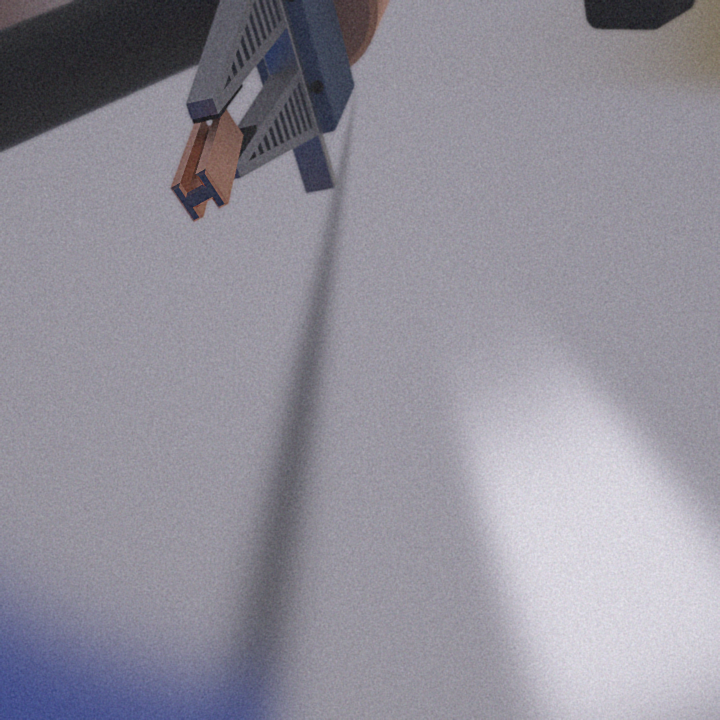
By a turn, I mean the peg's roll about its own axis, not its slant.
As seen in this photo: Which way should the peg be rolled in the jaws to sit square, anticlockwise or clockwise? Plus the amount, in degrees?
13° clockwise
